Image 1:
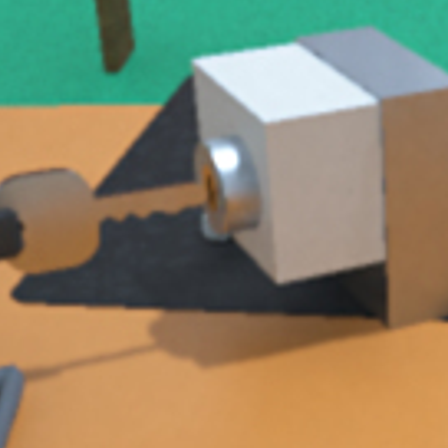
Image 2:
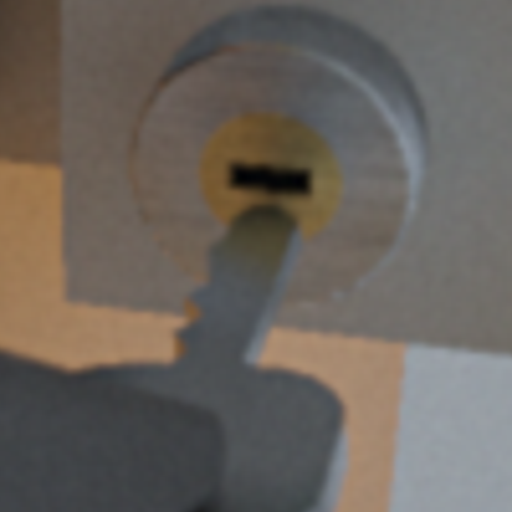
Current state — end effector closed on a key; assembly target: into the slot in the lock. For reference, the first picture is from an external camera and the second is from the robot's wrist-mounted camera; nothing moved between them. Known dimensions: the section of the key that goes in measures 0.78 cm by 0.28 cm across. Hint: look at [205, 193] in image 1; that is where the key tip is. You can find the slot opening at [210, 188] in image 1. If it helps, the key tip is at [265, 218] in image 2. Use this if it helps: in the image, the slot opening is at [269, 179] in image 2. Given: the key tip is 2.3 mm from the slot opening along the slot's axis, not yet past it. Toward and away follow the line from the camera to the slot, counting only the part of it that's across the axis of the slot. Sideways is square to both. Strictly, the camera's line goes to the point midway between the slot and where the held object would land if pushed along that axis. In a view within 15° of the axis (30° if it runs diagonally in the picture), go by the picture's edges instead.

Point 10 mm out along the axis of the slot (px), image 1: [176, 195]
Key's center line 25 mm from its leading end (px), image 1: [119, 208]
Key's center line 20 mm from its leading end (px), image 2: [223, 317]
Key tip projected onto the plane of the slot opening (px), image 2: [269, 207]
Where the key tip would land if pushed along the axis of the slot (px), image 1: [213, 192]
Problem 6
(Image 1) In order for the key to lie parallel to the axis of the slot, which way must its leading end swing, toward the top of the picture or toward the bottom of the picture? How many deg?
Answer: 1 deg up
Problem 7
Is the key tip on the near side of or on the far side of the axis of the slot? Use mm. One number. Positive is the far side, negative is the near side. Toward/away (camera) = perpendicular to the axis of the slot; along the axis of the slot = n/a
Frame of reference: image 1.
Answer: -2.8
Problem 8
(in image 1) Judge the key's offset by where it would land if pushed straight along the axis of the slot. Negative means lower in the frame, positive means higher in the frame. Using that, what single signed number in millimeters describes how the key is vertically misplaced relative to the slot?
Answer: -1.1 mm
